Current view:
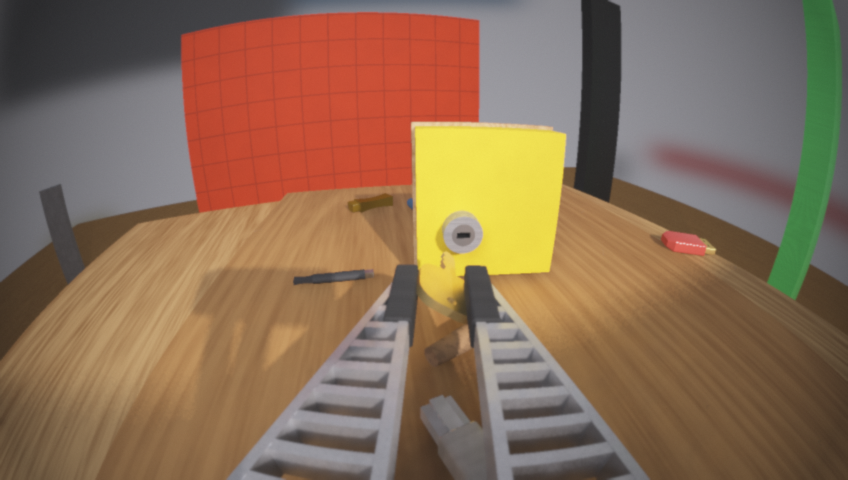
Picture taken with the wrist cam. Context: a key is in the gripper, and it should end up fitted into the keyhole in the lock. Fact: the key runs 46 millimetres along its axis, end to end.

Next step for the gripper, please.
Tilt the key's tail end 4° to the right, pivoting on its tip. Twist it 30° anticlockwise, as seen from its tail end. Move the key 10.7 mm to the right and 3.8 mm further from the camera. Then slide it straight in.
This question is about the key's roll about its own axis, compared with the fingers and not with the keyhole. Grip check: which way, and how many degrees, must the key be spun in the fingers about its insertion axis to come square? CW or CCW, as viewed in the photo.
CCW 30°
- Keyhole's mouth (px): (463, 235)
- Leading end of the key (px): (446, 254)
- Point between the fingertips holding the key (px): (441, 277)
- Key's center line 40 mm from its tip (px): (448, 303)
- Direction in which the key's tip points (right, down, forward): [0.04, -0.39, 0.92]
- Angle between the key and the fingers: 0°
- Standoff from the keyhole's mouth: 23.1 mm
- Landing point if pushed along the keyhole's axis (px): (442, 235)
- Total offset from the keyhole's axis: 11.3 mm
